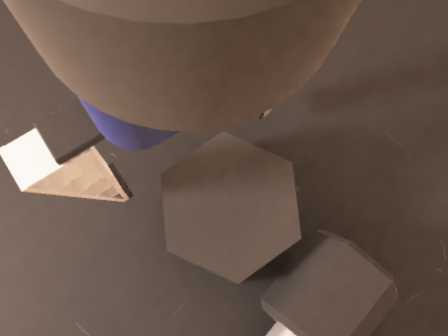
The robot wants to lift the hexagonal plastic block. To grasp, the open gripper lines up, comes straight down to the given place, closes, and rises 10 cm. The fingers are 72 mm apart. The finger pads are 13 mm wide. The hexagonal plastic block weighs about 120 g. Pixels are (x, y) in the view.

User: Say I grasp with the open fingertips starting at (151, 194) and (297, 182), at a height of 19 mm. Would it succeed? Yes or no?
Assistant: Yes
